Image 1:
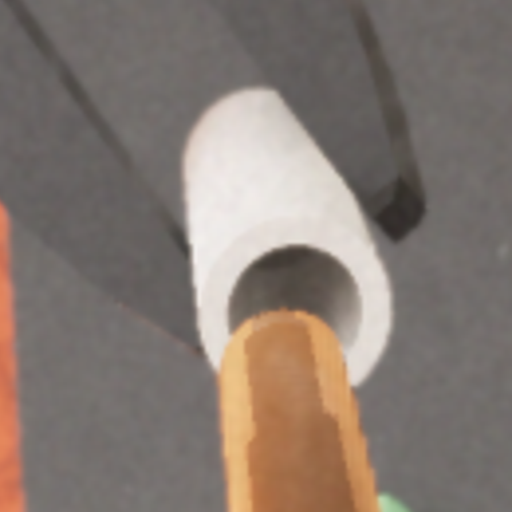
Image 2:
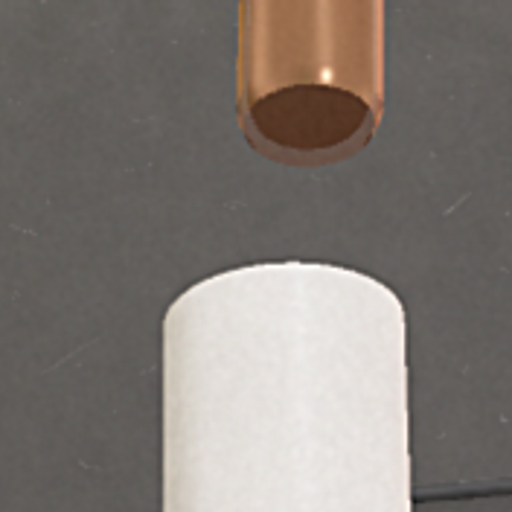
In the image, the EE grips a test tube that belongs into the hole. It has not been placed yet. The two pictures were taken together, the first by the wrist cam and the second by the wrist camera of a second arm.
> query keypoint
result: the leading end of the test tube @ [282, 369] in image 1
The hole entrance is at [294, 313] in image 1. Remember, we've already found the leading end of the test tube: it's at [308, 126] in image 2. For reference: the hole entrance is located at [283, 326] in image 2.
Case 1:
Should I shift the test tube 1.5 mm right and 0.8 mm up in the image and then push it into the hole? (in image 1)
Not yet. Tilt the test tube's tail end 3.1° up in the image, pivoting on its tip. Then make that move, and push it straight in.
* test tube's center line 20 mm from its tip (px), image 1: [297, 470]
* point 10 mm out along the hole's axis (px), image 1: [303, 347]
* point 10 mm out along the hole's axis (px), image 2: [280, 167]
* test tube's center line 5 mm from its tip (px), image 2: [310, 52]
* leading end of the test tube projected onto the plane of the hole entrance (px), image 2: [313, 323]
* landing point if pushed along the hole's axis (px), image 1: [273, 325]
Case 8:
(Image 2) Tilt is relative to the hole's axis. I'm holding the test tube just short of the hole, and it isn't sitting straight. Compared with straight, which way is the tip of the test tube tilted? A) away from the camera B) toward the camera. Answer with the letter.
B
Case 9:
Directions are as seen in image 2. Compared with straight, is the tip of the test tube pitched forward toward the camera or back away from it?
The tip is pitched forward toward the camera.
